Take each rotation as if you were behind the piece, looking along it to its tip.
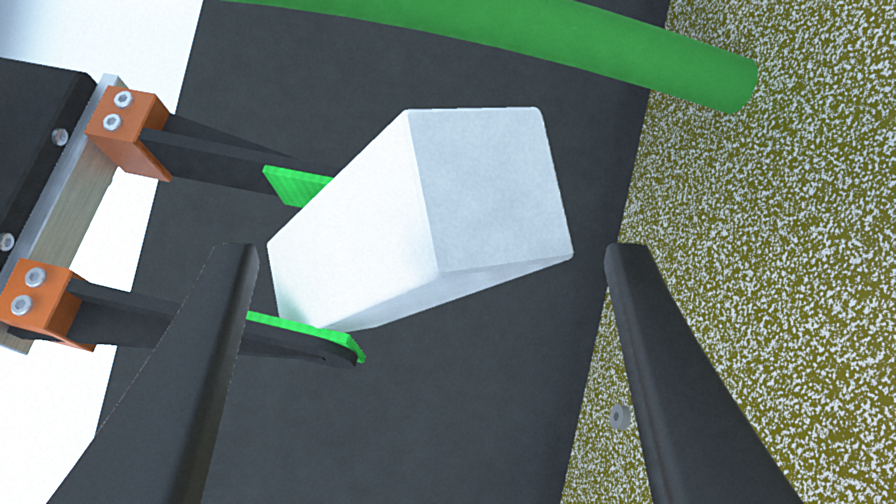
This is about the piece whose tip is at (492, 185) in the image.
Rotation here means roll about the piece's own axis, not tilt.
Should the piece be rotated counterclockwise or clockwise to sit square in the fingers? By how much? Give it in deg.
counterclockwise, 29.3°
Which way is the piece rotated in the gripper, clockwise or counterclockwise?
clockwise
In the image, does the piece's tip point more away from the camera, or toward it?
toward
